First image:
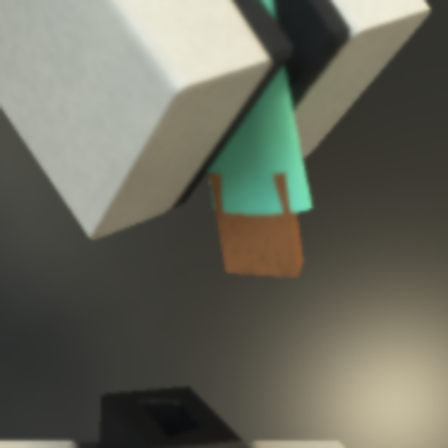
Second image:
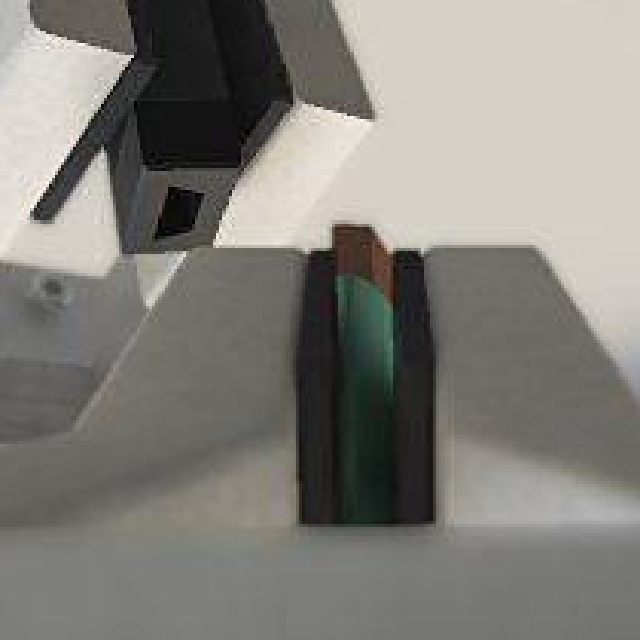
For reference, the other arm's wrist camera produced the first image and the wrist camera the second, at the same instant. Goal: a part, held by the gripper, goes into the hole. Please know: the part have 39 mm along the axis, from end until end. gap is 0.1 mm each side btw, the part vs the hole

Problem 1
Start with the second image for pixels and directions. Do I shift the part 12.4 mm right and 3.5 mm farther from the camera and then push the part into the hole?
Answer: Not yet. That move goes the wrong way. Swing the part's back end 13° right and 4° farther from the camera, pivoting on its tip. Twist it 36° clockwise, as seen from its back end. Move the part 12.4 mm left and 3.5 mm farther from the camera. Then push it straight in.
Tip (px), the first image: (270, 269)
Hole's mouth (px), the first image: (172, 415)
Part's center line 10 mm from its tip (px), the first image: (251, 143)
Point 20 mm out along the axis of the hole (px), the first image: (183, 127)
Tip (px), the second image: (365, 243)
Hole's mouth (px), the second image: (180, 213)
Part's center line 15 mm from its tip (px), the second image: (366, 445)
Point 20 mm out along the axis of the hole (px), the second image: (227, 466)
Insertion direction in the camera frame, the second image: [-0.24, -0.77, 0.59]
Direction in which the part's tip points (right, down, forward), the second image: [-0.01, -0.77, 0.64]
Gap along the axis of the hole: 8.2 mm
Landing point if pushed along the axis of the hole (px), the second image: (338, 148)
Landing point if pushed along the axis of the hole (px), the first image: (263, 369)
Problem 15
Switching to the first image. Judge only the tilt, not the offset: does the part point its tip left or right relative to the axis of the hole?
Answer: Right
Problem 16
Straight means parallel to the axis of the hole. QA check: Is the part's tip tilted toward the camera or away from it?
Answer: The tip is tilted 6° away from the camera.
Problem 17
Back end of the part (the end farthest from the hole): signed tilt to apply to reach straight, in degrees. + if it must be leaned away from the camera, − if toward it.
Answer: 6°
